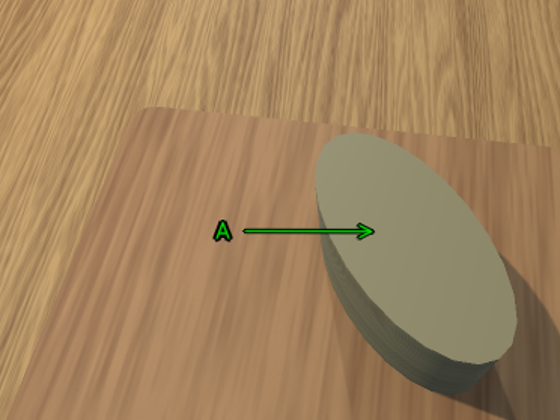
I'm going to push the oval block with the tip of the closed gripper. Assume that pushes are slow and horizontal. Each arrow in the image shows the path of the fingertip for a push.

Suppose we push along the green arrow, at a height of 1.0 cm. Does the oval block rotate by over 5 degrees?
Yes
